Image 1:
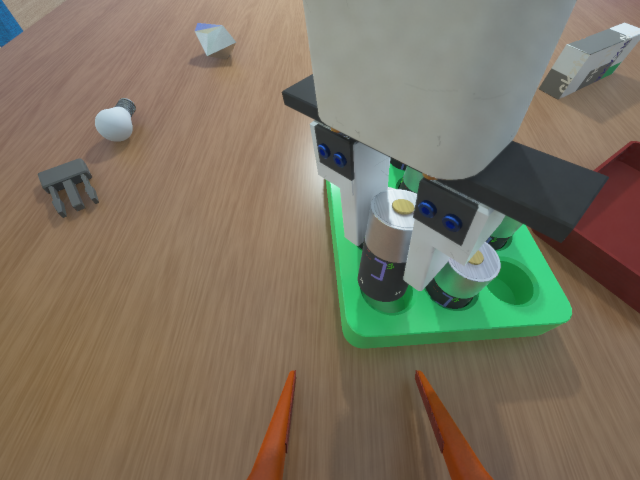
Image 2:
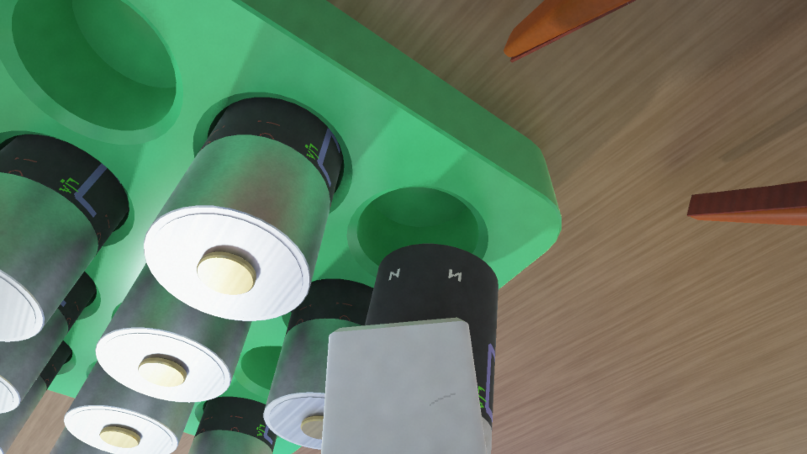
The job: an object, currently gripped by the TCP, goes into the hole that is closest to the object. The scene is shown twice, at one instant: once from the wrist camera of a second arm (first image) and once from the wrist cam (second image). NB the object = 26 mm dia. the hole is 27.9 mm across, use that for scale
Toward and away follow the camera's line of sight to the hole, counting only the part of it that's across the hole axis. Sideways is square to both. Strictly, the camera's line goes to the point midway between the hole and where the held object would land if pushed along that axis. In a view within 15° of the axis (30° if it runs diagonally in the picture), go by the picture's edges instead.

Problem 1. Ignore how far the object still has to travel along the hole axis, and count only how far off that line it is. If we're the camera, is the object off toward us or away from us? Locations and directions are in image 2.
away from us
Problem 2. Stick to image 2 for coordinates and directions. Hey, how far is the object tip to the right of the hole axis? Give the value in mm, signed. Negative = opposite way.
+4.6
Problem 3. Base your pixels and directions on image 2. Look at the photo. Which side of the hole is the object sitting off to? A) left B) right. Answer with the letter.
B
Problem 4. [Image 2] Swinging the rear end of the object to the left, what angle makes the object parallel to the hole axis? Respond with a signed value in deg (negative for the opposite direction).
-6
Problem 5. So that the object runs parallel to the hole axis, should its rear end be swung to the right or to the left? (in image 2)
Right
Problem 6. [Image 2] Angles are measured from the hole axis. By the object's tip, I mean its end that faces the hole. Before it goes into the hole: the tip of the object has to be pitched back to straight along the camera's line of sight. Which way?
Away from the lens
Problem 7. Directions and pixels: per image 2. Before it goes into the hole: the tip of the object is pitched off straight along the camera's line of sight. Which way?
Toward the lens
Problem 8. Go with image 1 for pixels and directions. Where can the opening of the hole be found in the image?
(388,287)
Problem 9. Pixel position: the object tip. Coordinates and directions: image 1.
(382,281)
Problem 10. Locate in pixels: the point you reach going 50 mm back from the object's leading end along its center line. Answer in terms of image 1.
(402,207)
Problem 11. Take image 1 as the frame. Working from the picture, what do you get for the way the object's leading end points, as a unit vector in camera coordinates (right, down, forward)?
[-0.04, 0.71, 0.70]
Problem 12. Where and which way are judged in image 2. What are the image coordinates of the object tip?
(437,280)
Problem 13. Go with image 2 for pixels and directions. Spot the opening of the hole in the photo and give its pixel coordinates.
(417,241)
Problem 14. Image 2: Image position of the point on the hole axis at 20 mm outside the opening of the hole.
(414,311)
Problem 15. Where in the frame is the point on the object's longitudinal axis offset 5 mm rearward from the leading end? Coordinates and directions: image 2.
(434,300)
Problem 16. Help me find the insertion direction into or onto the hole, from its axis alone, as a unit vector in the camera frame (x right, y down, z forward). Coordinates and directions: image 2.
[0.05, -0.66, 0.75]
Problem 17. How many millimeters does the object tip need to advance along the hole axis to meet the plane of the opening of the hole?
9.0 mm
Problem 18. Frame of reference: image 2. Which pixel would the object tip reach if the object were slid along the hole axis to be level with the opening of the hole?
(437,251)
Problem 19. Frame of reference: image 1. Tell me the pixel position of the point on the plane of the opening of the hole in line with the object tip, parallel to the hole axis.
(379,288)
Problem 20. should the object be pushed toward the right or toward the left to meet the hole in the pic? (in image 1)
toward the right
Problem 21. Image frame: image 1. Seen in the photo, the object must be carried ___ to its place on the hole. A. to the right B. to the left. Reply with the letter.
A
